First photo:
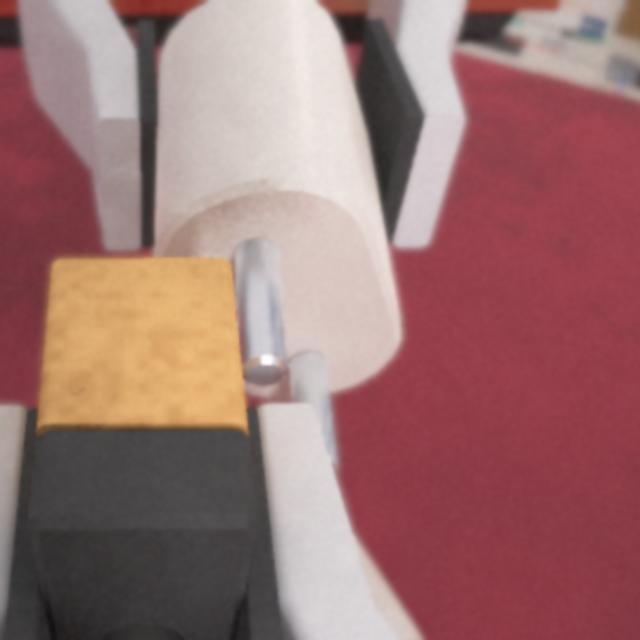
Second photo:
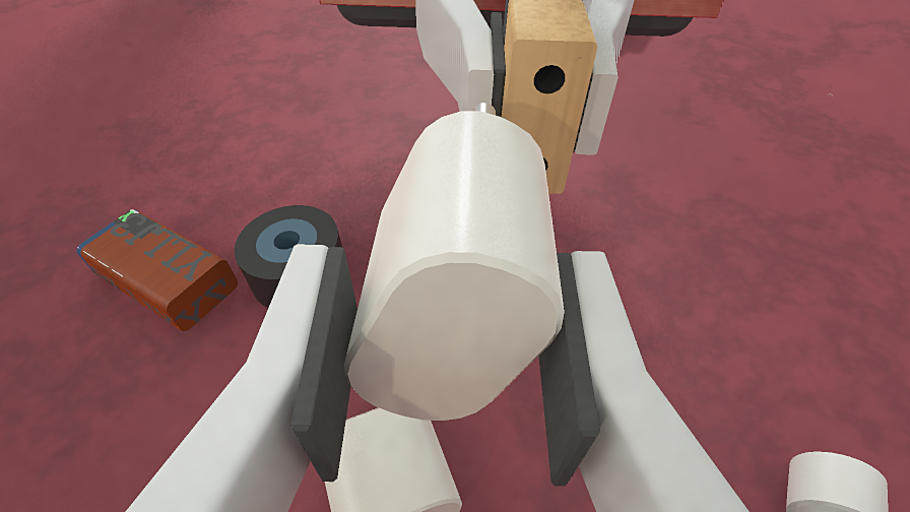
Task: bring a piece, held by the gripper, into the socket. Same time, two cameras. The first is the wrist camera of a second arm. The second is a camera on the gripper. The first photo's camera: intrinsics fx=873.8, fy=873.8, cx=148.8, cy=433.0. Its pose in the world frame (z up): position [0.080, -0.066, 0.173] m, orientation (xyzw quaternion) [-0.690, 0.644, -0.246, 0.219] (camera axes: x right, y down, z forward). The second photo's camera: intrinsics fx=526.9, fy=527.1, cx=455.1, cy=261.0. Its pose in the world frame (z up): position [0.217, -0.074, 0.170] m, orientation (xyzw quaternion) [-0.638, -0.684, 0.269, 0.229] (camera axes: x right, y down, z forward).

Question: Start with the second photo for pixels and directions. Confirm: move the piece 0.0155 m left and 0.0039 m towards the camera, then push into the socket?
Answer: Not yet. That move goes the wrong way. Swing the piece's back end 5° away from the camera, pivoting on its leading end. Roll it 24° counterclockwise, as seen from its back end. Move the piece 0.0155 m right and 0.0039 m towards the camera. Then guide it straight in.

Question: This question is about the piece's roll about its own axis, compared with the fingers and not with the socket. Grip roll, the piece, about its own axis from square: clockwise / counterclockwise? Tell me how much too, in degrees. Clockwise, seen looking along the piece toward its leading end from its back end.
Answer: 24° clockwise

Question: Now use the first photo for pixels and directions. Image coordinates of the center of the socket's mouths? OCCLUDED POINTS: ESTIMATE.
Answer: [142, 398]

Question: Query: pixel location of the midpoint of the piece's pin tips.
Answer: [294, 429]

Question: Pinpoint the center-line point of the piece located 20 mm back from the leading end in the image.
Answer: [281, 278]

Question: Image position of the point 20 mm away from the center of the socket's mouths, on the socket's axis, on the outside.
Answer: [141, 254]

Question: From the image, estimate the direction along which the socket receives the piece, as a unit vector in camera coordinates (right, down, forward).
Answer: [0.01, 0.78, -0.62]

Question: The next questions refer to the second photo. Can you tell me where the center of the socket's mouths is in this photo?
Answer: [541, 126]

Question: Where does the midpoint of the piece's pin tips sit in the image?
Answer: [461, 152]

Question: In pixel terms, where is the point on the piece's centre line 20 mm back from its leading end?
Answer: [456, 217]

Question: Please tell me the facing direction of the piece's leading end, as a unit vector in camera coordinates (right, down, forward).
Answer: [0.05, -0.69, 0.72]

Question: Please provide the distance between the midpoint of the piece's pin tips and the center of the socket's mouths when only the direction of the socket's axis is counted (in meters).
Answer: 0.0010

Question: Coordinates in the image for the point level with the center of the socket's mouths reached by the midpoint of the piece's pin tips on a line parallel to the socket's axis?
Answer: [461, 149]

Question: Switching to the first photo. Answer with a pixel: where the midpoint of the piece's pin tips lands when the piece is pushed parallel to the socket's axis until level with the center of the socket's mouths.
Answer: [295, 437]

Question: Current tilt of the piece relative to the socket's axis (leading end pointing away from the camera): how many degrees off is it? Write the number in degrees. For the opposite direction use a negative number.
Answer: +5

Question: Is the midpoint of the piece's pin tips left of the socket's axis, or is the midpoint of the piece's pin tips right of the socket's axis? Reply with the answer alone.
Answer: Right
